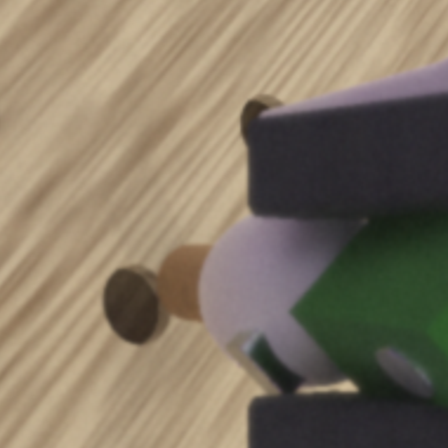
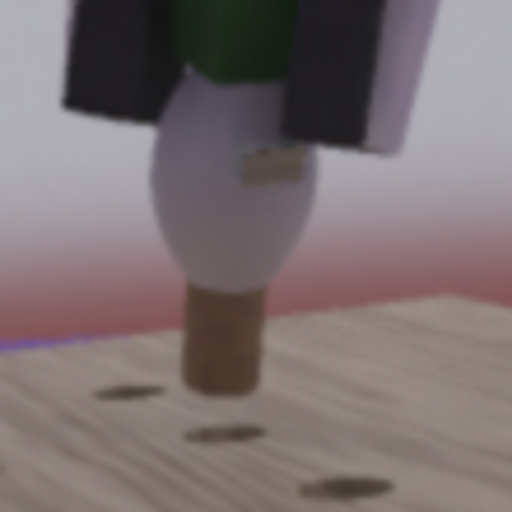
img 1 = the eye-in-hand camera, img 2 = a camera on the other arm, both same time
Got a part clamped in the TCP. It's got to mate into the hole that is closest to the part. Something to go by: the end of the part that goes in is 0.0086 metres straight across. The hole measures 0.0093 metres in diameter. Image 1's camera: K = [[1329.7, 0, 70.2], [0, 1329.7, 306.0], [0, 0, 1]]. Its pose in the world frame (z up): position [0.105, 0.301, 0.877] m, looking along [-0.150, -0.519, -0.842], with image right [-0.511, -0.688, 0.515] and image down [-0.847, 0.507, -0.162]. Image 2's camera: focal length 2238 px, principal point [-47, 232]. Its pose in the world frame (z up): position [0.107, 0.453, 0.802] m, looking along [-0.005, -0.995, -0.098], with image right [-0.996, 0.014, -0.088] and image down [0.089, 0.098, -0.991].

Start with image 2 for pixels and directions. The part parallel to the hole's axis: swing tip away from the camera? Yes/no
No
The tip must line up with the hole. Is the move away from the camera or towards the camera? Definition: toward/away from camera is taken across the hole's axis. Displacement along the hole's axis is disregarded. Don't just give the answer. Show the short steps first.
Image 2: tip at [220, 381], hole at [223, 434]
Image 1: tip at [190, 282], hole at [137, 304]
Let g be the gap along the axis, d the offset away from image 2's camera, and s the offset to the right in image 2
s ≈ 0.1 mm
In image 2 it looks 5.7 mm out along the axis: 0.98 g + 0.2 d = 5.7
In image 1 it looks 6.4 mm out along the axis: 0.58 g + 0.8 d + 0.15 s = 6.4
Solving: g = 4.9 mm, d = 4.4 mm
Answer: Towards
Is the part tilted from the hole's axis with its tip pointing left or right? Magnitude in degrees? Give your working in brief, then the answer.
Tip at [220, 381]
30 mm back along its center line: [237, 119]
If it were straight, that would be at [198, 105]
The difference has a component of 36.5 px right
At about 9.6 px/mm, that's 36.5 / 9.6 = 3.8 mm
Its tail end leans asin(3.8 / 30) = 7° that way, so its tip points left
Answer: 7 degrees left
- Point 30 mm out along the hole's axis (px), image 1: [315, 252]
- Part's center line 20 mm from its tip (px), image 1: [278, 292]
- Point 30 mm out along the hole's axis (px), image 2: [201, 154]
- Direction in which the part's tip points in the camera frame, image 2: [-0.01, 0.93, 0.37]
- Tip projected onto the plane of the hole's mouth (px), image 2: [223, 426]
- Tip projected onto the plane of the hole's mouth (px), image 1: [165, 289]
